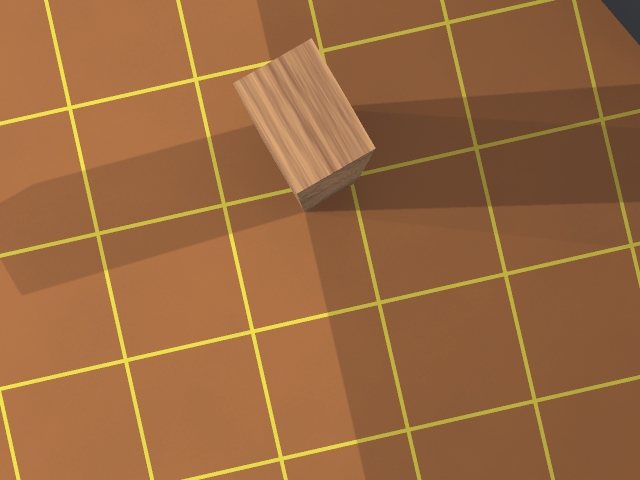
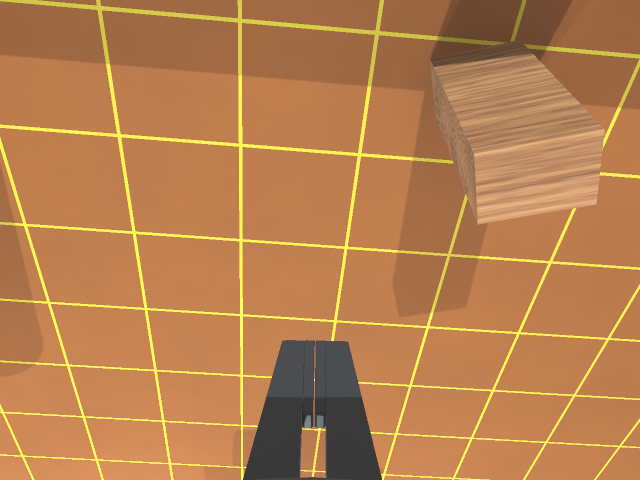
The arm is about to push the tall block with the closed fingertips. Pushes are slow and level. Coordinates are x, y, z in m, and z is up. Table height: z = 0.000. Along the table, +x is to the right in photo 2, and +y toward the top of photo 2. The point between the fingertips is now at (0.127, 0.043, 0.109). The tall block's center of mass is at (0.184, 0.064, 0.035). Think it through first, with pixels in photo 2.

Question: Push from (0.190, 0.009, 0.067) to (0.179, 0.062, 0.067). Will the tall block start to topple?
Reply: Center of mass: (501, 121)
Path: (509, 320) to (508, 180)
The push is 0.067 m up, and the edge of the base is 0.012 m past the center of mass.
Tipping takes table friction over about 0.2, and most tables have more.
Answer: Yes.
